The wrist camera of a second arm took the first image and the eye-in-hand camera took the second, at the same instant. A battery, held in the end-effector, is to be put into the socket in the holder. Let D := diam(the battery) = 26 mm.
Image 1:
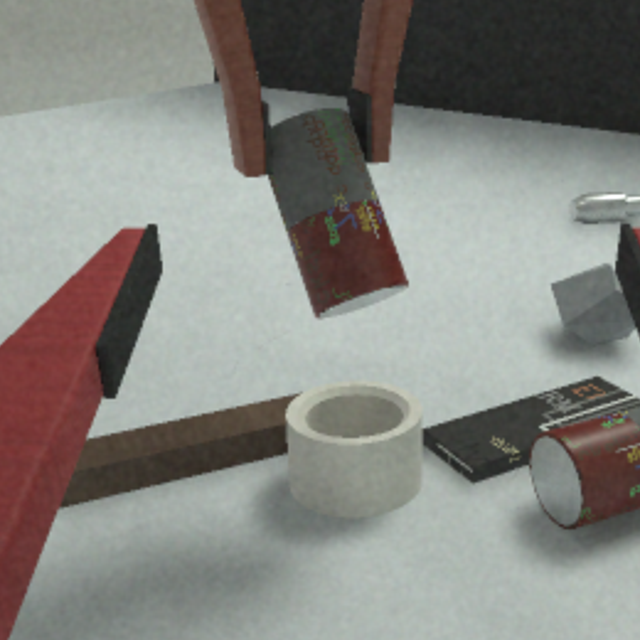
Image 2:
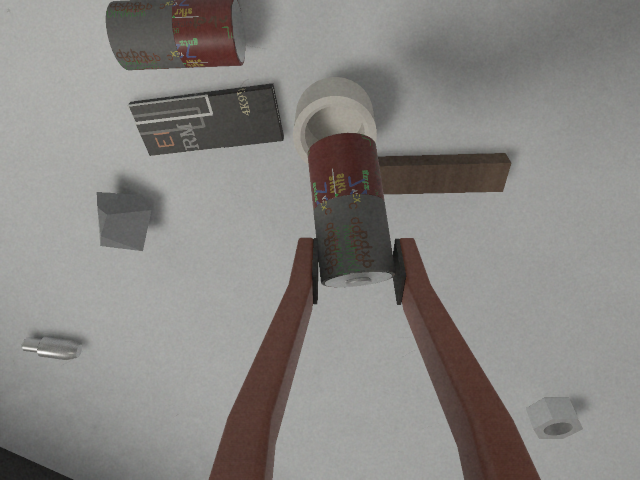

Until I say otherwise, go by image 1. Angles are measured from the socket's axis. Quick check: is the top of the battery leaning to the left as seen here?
Yes.
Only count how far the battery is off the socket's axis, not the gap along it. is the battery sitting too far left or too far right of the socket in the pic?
too far right
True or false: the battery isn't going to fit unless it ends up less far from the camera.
False
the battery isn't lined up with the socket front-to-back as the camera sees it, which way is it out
forward, toward the camera
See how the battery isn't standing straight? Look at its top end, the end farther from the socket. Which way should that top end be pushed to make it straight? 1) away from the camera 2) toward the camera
2
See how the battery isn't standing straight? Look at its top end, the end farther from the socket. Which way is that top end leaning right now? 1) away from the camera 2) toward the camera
1
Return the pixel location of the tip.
(362, 302)
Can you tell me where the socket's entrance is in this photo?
(354, 410)
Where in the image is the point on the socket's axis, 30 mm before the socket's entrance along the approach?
(351, 312)
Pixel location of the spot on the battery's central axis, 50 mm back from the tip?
(302, 128)
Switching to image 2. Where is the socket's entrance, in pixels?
(334, 137)
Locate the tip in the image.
(341, 150)
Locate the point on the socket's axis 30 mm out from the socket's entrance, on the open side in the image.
(335, 171)
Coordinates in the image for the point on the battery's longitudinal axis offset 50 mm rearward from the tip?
(358, 280)
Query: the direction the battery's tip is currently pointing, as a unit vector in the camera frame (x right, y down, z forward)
[-0.10, -0.96, 0.26]
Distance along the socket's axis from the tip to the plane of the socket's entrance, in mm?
38 mm
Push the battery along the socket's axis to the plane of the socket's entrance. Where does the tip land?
(339, 108)
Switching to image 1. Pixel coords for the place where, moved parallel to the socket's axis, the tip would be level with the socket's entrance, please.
(365, 433)
